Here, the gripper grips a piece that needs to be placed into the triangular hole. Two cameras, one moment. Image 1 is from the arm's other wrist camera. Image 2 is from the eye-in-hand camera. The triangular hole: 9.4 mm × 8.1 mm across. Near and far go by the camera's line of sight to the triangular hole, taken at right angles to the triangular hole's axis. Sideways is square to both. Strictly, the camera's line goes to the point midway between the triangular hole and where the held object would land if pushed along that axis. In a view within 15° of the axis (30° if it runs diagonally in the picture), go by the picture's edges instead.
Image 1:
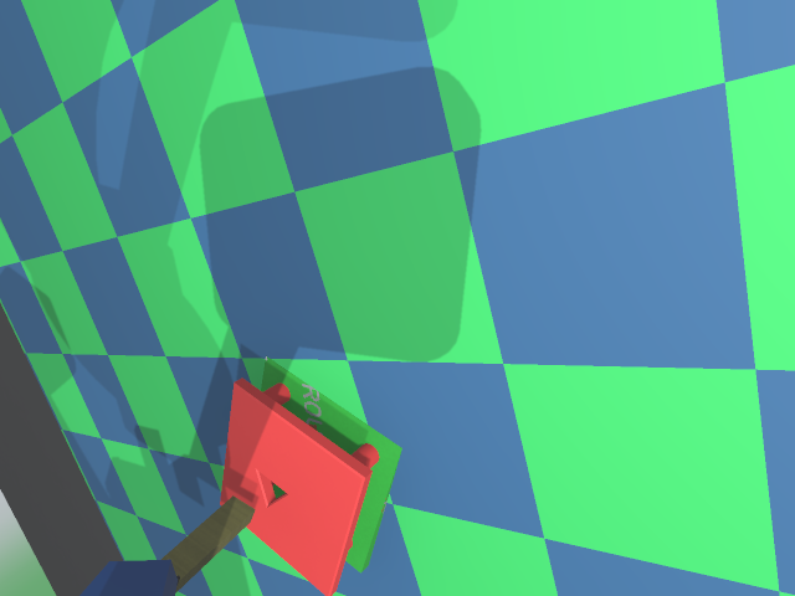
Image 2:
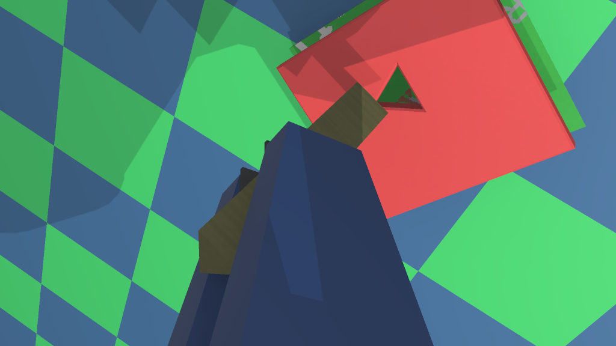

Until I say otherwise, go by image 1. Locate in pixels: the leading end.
(246, 509)
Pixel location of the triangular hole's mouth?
(269, 490)
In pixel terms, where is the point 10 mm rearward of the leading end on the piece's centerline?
(211, 541)
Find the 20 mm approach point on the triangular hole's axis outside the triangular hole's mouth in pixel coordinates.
(199, 545)
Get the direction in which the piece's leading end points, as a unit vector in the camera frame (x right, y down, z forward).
[0.57, -0.44, 0.69]
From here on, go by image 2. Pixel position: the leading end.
(365, 104)
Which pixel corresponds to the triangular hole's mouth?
(397, 94)
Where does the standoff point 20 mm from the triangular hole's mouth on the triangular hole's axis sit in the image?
(365, 140)
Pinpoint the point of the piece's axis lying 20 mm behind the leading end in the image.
(310, 160)
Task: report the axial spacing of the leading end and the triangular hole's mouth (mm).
4.9 mm
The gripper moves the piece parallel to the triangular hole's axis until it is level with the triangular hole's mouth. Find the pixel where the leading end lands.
(373, 94)
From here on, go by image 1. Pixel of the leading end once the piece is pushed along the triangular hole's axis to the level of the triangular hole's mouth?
(261, 496)
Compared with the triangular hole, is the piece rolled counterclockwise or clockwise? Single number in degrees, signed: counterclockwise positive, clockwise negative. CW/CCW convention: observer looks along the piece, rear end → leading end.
16
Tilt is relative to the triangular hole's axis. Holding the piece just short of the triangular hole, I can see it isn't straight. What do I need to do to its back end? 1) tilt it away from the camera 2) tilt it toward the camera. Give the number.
2
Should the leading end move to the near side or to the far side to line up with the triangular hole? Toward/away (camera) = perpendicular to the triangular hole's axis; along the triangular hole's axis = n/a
Near side
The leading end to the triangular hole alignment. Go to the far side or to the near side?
Near side
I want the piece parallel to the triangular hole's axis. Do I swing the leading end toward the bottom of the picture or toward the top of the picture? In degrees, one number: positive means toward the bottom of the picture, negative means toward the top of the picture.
5
